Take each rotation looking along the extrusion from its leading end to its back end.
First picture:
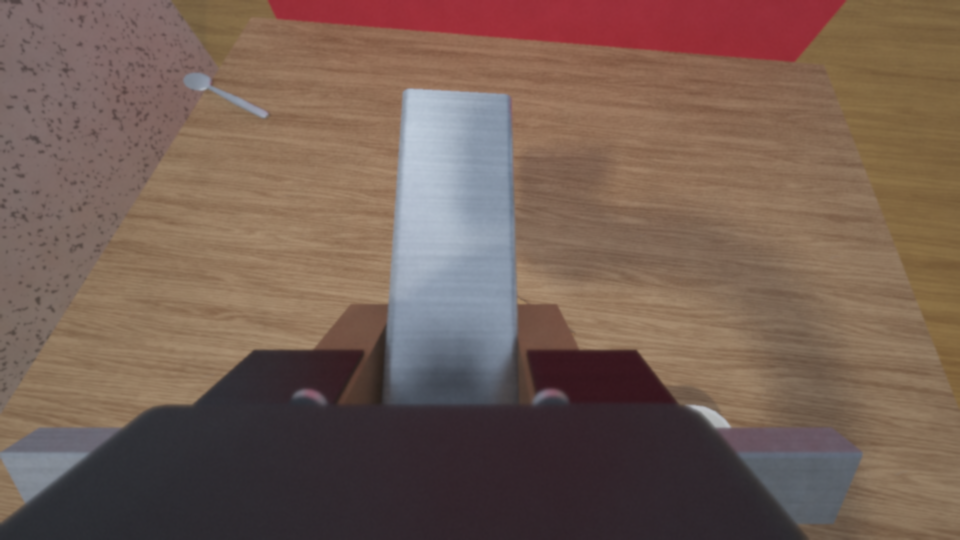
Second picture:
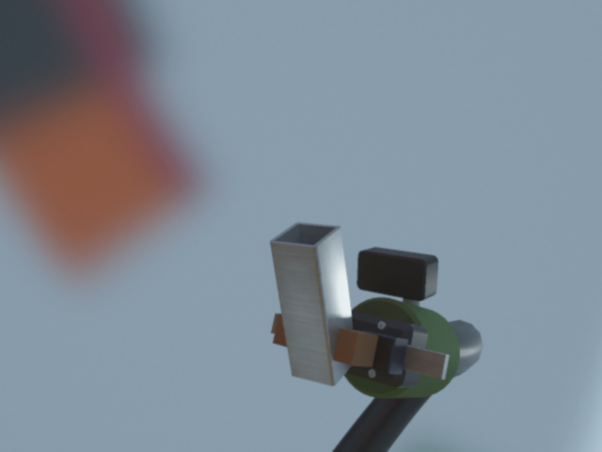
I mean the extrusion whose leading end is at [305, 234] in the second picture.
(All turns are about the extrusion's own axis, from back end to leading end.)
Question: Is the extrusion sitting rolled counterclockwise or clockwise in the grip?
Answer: Counterclockwise
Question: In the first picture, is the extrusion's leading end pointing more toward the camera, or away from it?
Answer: Away
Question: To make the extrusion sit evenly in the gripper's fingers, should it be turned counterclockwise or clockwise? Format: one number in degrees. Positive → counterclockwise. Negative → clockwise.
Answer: -4
